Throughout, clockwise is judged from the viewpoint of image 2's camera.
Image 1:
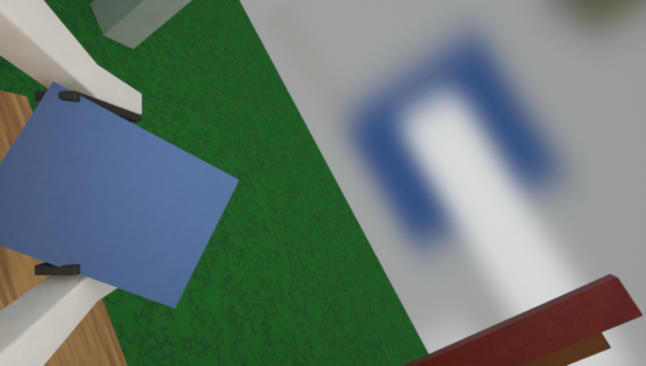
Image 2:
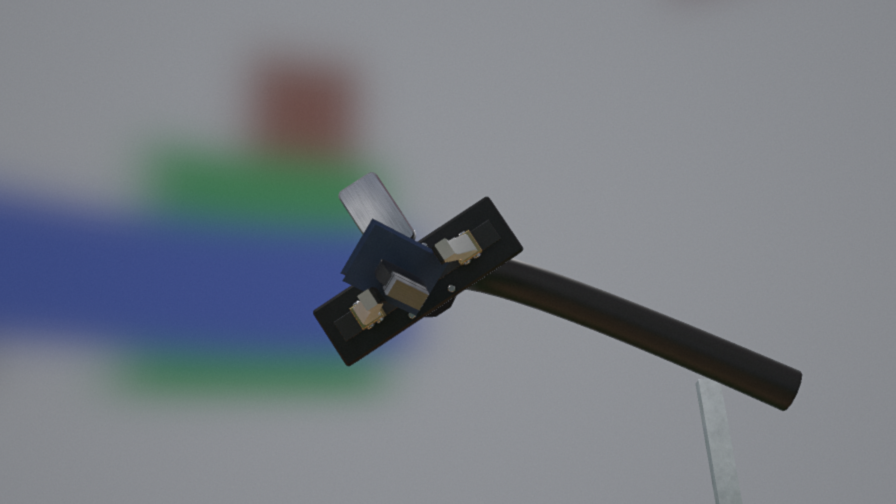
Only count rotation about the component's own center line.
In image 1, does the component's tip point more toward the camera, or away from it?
away

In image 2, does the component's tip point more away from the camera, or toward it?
toward

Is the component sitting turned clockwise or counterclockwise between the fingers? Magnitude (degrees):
counterclockwise, 27°

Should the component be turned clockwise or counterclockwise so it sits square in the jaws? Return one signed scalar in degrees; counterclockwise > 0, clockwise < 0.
-27
